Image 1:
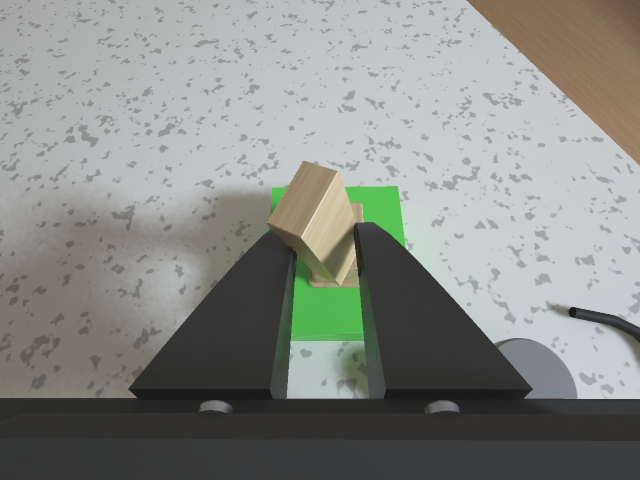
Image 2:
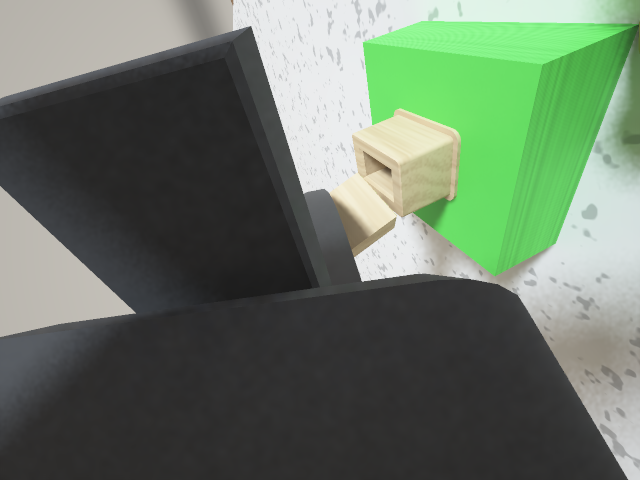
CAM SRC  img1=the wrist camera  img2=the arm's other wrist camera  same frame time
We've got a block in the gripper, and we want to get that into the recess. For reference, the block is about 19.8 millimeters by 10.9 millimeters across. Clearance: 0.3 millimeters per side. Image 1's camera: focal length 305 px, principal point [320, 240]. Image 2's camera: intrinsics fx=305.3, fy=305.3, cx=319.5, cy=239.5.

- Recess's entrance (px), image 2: [375, 174]
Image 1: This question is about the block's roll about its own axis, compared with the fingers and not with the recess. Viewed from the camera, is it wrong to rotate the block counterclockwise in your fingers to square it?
No
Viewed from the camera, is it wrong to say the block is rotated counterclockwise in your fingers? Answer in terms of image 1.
Yes
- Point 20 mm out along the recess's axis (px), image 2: [328, 195]
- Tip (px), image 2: [377, 199]
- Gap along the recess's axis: 8 mm
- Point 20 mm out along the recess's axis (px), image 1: [339, 211]
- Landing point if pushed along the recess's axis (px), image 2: [398, 190]
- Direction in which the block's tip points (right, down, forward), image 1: [0.25, 0.37, 0.90]
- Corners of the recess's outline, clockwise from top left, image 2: [360, 151], [389, 171], [392, 198], [364, 176]
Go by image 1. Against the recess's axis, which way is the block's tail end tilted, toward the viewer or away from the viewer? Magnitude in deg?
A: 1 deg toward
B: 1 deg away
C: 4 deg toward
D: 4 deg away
C
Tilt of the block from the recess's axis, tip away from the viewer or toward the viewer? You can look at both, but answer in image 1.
Away
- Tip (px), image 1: [339, 258]
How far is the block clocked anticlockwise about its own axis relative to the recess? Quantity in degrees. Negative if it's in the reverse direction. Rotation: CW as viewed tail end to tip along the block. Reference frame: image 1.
-29
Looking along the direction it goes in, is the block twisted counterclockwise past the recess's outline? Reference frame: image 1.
No.
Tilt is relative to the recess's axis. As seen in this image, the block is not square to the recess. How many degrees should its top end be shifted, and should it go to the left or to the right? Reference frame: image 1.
13 degrees, to the right
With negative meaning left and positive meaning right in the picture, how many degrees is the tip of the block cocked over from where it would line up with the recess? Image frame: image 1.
13°
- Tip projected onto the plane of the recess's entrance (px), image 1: [339, 265]
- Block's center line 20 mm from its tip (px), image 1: [328, 239]
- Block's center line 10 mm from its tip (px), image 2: [353, 217]
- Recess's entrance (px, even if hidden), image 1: [337, 233]
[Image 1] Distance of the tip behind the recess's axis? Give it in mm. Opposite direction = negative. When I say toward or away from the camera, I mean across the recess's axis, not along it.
-15
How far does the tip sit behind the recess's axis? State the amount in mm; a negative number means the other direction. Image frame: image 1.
-15
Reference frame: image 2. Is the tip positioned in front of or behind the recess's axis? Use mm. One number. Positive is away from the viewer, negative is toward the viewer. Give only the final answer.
-12
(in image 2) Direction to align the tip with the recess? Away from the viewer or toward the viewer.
Away
